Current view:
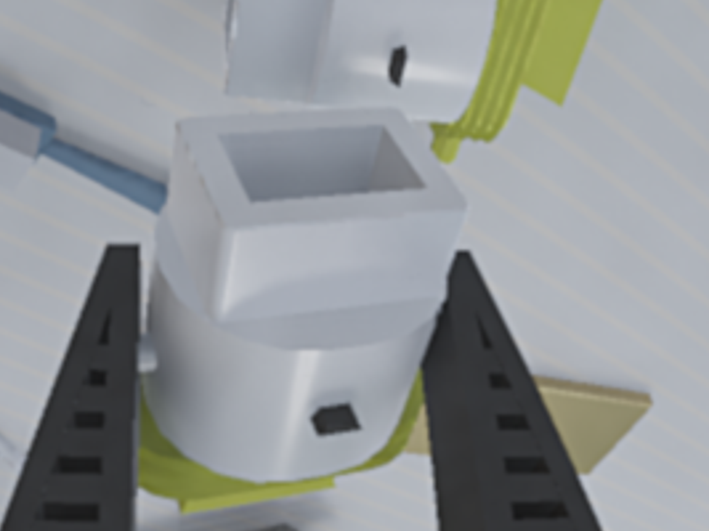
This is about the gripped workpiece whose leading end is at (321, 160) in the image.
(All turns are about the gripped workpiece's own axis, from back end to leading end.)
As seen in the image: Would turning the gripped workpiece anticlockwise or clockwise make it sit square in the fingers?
Clockwise

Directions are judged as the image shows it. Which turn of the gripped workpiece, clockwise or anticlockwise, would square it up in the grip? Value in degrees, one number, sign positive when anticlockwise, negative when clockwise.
-15

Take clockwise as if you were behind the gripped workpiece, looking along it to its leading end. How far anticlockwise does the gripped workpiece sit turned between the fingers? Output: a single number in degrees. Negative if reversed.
-15

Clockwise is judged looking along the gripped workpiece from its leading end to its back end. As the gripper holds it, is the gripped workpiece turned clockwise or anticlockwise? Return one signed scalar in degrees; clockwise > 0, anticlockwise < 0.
-15
